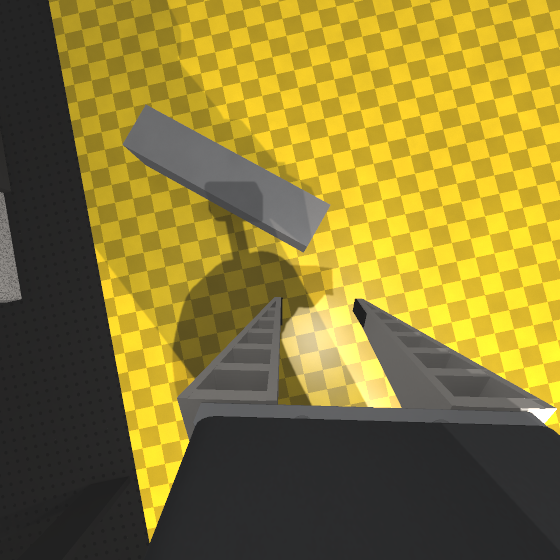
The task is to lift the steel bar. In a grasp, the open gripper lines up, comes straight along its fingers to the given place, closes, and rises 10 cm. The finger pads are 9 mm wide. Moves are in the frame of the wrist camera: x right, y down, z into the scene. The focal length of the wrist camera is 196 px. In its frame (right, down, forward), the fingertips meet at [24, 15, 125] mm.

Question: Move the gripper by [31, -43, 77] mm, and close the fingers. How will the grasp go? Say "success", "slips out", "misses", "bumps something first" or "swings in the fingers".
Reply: misses

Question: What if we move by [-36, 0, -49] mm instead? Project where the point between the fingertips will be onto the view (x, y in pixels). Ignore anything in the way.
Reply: [250, 319]

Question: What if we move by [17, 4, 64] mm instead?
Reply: [322, 300]
